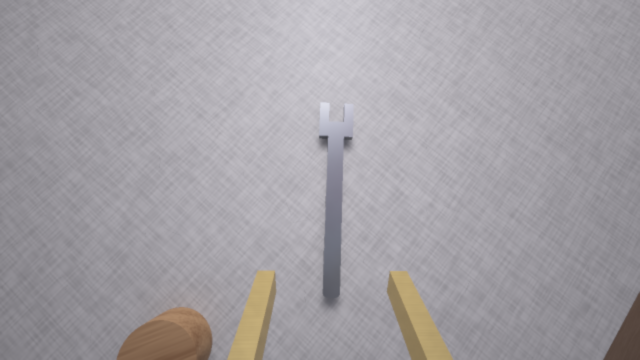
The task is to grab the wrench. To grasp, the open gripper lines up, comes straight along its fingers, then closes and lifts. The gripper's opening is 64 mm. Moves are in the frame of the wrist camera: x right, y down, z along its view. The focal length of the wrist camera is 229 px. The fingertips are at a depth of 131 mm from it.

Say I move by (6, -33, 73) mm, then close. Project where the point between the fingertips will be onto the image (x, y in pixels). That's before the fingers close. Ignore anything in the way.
(334, 207)

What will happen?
It's held firmly, and lifts cleanly.

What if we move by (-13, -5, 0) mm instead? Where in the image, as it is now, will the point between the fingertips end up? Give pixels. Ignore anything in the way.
(308, 272)

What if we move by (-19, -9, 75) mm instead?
(306, 233)

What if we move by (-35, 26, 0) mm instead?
(271, 326)

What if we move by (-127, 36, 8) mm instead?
(122, 333)

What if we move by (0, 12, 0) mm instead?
(332, 300)

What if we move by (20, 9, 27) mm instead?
(358, 276)

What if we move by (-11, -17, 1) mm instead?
(312, 250)
